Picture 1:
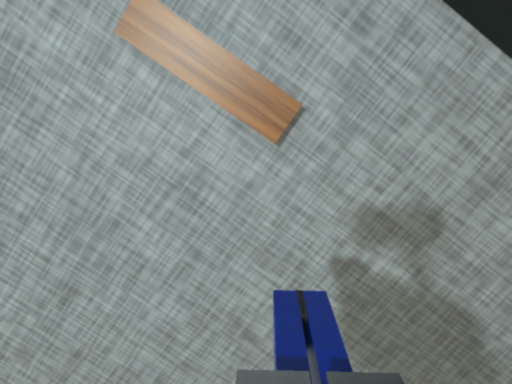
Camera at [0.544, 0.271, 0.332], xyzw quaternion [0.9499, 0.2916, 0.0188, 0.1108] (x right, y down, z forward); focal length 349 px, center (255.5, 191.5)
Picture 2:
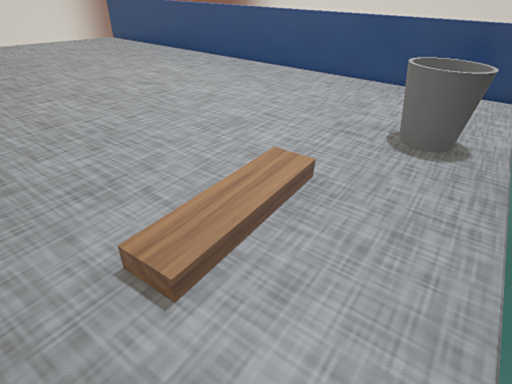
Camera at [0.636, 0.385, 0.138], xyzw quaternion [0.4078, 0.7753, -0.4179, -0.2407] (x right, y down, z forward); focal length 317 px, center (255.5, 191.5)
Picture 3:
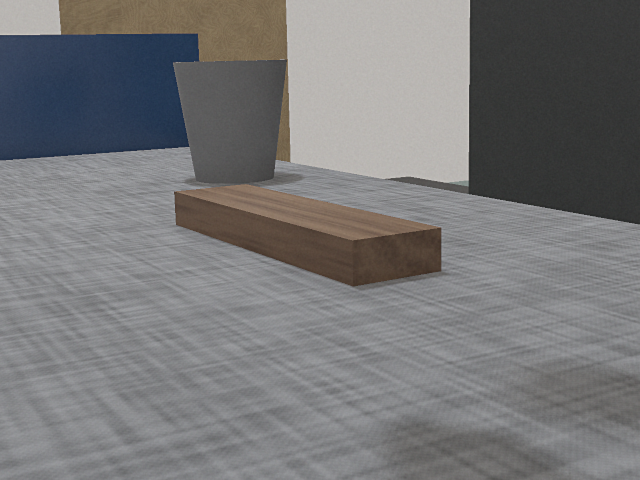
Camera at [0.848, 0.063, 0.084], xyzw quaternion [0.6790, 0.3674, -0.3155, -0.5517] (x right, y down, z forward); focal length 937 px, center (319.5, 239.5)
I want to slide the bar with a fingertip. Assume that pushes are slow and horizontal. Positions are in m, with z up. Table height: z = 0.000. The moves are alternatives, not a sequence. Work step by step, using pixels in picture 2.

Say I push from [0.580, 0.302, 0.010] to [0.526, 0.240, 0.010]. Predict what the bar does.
Center of mass: [238, 202]
Path: [162, 317] to [159, 214]
Looking along the push, its line passes 0.055 m left of the center of mass.
Pushing on the left turns it clockwise.
Answer: It slides, and turns clockwise by about 30° (seen from above).

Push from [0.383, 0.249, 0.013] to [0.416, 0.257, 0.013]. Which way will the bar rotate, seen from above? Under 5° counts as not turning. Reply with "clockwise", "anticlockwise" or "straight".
Center of mass: [238, 202]
Path: [278, 143] to [268, 158]
The line of the push goes through the center of mass.
That leaves almost no lever to turn it.
Answer: straight

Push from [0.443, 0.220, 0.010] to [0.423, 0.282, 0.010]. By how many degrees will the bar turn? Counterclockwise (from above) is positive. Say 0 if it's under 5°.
Center of mass: [238, 202]
Path: [216, 160] to [288, 172]
Looking along the push, its line passes 0.054 m left of the center of mass.
Pushing on the left turns it clockwise.
Answer: -24

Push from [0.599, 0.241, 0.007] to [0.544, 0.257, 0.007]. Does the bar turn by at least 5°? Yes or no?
Center of mass: [238, 202]
Path: [51, 289] to [157, 242]
The line of the push goes through the center of mass.
That leaves almost no lever to turn it.
Answer: No
